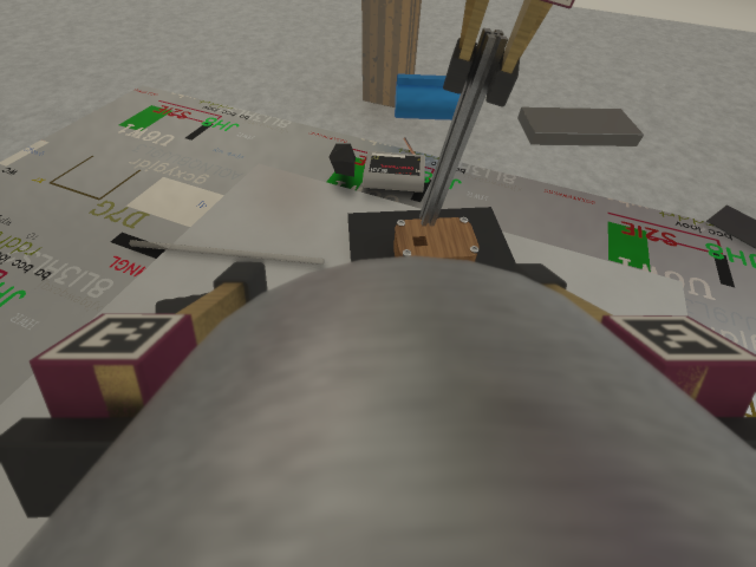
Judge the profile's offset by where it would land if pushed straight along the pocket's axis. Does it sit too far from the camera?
Yes.

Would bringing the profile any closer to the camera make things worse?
No

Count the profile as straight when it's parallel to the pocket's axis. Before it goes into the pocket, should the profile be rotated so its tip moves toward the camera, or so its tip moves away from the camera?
It should be rotated so its tip moves toward the camera.

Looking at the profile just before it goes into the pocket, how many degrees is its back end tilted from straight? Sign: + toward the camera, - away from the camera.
+3°

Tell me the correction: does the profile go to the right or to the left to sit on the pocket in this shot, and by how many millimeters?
To the left, 2.7 millimeters

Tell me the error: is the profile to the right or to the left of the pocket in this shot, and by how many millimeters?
To the right, 2.7 millimeters

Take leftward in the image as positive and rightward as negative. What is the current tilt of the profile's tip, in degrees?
8°
